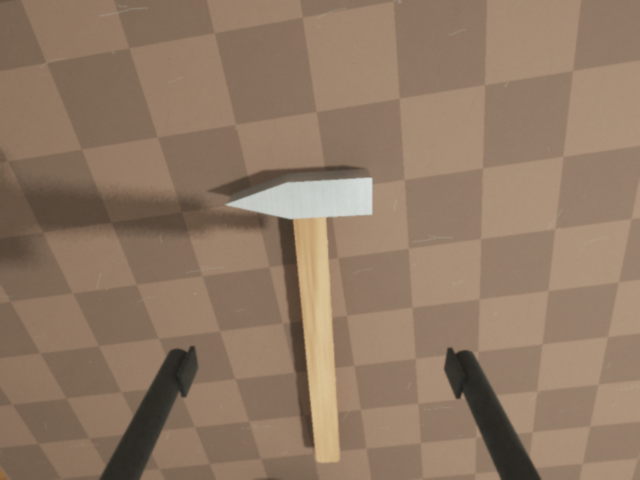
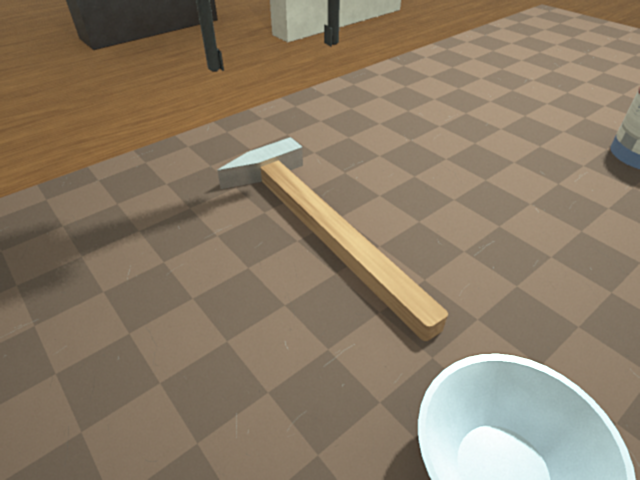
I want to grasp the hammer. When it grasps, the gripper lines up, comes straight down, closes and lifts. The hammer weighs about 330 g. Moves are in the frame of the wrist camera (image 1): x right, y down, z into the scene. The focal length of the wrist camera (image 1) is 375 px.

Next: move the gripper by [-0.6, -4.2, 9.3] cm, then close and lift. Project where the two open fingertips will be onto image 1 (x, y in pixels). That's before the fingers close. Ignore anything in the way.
[236, 243] and [386, 243]

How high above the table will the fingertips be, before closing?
2.3 cm

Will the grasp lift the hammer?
No.

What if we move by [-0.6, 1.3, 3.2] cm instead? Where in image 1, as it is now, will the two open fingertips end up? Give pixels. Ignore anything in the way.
[206, 364] and [408, 365]

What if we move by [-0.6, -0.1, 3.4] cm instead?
[208, 331] and [409, 332]
